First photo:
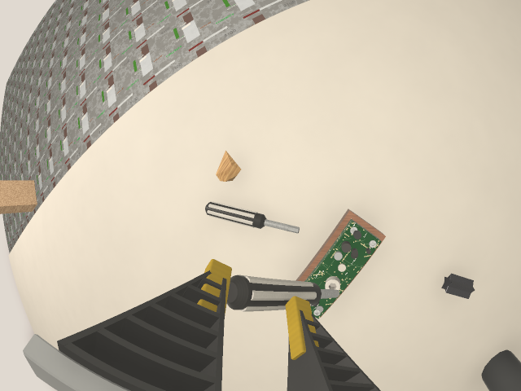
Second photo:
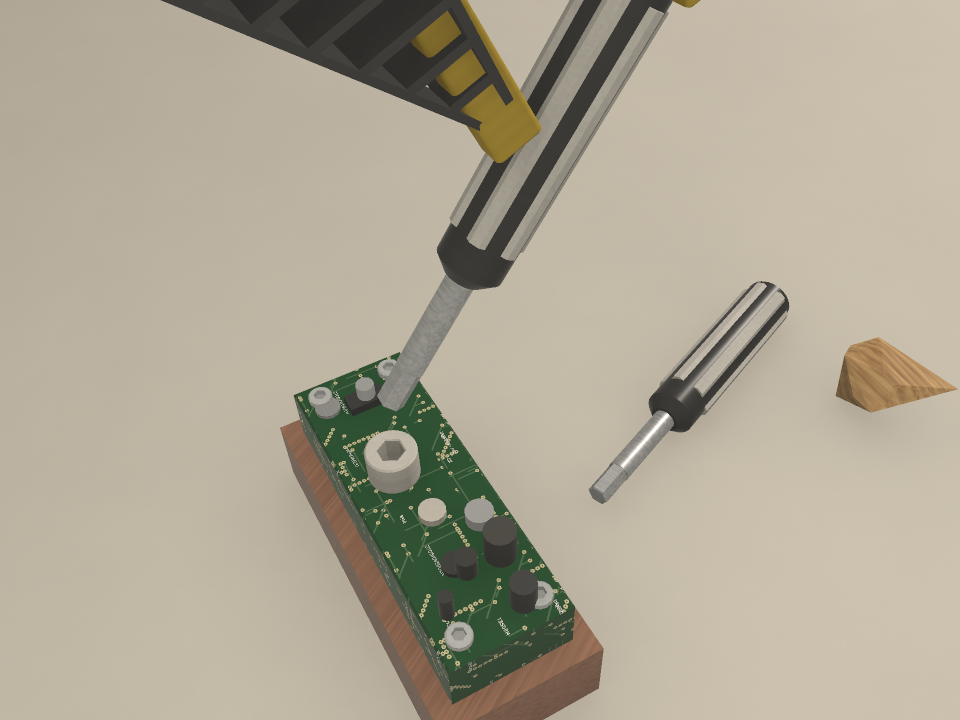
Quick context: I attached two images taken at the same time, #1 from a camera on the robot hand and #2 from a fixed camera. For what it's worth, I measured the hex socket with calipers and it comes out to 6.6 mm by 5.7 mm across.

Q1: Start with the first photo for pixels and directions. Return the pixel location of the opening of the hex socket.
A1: (332, 286)
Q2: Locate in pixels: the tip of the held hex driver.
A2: (336, 293)
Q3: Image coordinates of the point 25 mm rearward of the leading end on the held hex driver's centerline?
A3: (319, 294)
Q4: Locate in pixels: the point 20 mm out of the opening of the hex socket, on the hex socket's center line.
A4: (332, 297)
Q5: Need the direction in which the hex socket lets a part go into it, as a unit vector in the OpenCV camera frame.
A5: [0.30, -0.03, 0.95]
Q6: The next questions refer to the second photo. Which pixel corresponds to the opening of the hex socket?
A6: (390, 450)
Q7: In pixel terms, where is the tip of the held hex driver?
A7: (389, 402)
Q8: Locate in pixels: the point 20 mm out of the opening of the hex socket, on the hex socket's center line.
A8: (380, 392)
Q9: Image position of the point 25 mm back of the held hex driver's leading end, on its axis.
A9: (442, 310)
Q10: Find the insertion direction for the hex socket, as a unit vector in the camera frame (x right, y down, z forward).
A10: [0.04, 0.68, 0.73]
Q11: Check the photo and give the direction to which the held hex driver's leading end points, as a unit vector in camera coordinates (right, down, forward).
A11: [-0.47, 0.74, 0.47]
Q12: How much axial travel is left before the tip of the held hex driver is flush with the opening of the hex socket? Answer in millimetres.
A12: 21.4 mm
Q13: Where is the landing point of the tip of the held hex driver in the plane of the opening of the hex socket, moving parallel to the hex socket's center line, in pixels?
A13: (399, 463)
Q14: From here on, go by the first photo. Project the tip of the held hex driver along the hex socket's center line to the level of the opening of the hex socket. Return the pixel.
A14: (336, 282)
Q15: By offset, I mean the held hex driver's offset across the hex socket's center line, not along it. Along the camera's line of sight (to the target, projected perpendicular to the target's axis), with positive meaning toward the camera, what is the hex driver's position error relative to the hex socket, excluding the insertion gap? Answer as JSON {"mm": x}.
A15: {"mm": 3.8}
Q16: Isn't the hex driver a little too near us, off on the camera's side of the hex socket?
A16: Yes
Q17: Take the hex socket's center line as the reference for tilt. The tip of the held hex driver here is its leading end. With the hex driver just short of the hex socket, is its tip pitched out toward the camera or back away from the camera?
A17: Back away from the camera
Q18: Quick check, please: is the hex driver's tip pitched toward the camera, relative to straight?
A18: No
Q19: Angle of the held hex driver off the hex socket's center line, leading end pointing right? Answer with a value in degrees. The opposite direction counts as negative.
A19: 25
